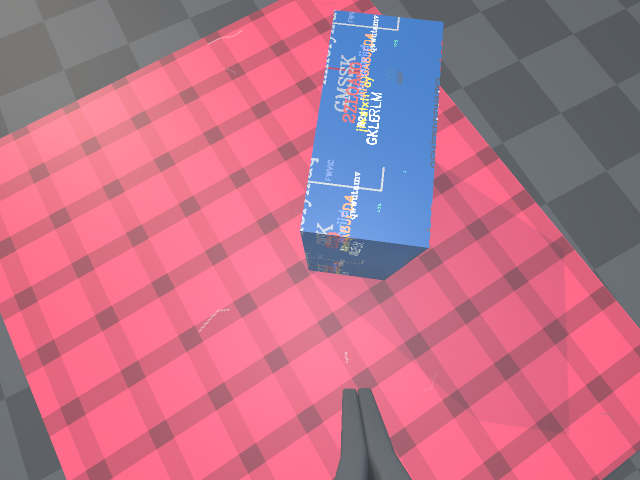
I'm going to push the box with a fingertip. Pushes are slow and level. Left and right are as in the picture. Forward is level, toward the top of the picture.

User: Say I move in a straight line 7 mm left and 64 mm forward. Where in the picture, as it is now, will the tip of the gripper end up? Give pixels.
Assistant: (330, 202)

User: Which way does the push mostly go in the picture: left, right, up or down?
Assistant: up

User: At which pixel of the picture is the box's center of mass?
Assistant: (363, 168)

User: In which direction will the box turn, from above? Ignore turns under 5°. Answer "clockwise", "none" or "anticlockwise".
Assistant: clockwise

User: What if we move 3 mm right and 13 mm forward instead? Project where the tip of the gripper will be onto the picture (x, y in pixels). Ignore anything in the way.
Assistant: (366, 365)

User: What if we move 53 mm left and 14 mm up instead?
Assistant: (149, 425)

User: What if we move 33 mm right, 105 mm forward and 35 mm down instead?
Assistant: (416, 142)
